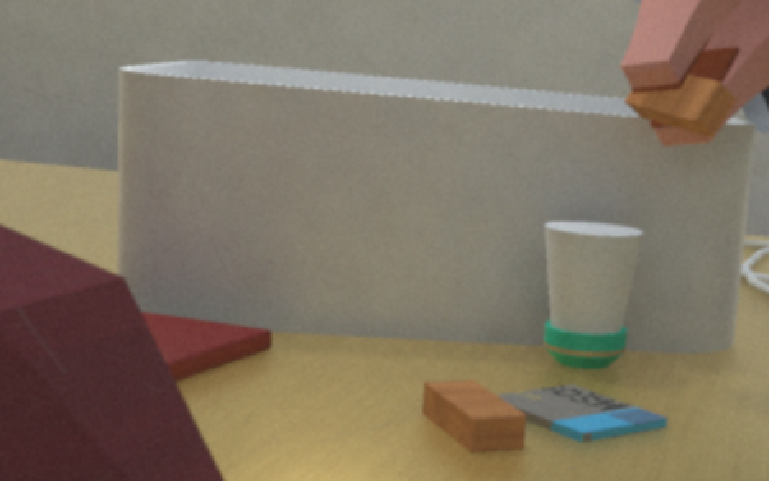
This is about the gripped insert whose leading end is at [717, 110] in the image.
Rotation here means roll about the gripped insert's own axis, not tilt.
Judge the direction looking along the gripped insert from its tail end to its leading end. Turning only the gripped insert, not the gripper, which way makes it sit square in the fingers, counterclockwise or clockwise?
Counterclockwise
